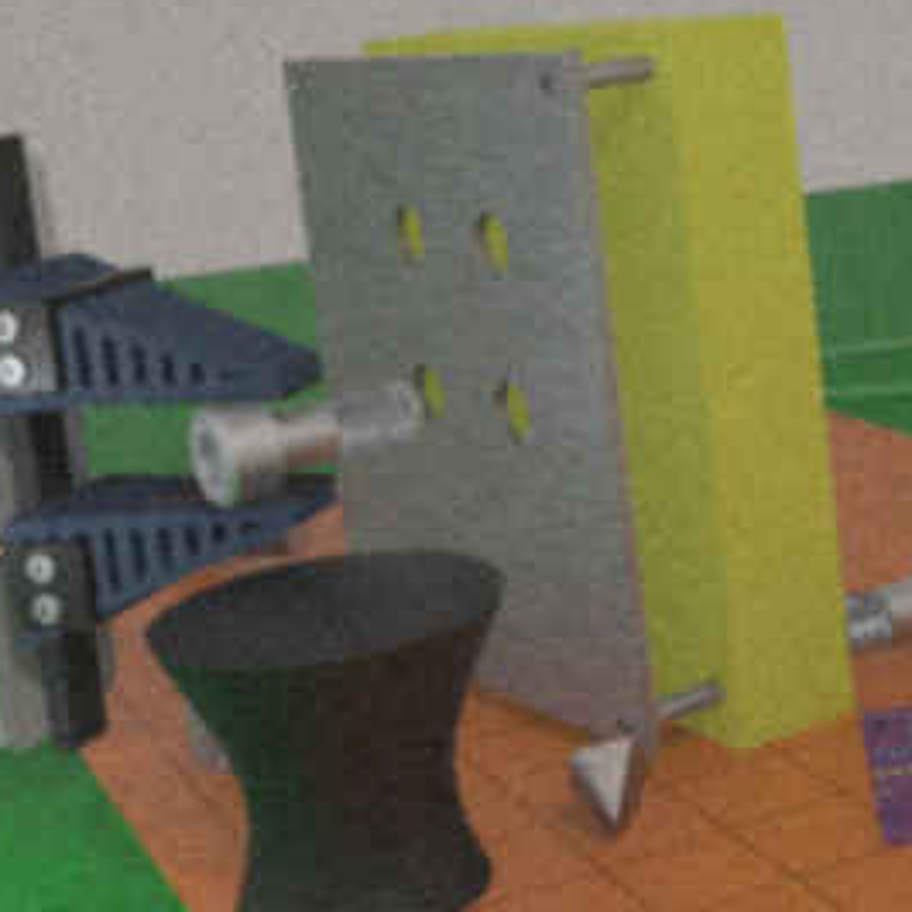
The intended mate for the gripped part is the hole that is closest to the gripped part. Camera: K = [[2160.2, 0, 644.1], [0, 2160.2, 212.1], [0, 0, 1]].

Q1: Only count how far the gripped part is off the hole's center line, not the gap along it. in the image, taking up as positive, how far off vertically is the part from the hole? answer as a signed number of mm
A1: +5 mm
